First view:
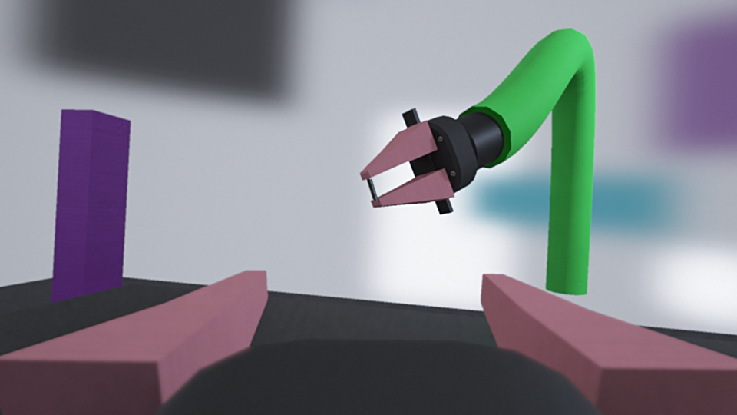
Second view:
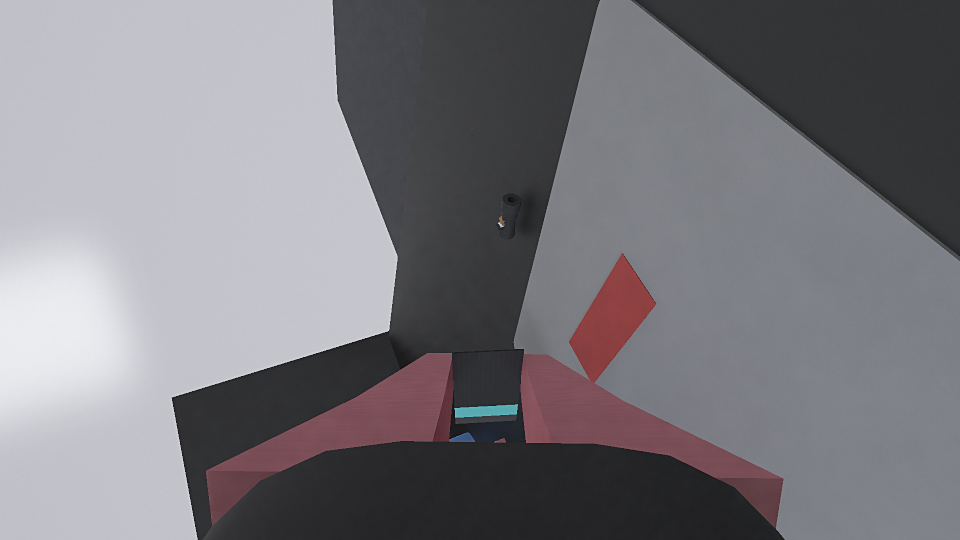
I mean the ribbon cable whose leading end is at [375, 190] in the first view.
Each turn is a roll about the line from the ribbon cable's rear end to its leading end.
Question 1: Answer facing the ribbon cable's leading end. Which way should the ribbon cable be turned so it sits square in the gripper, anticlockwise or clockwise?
Anticlockwise
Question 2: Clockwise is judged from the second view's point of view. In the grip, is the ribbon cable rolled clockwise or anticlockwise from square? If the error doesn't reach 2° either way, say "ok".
Anticlockwise
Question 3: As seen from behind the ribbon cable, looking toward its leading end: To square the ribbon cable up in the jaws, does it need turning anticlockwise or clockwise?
Clockwise
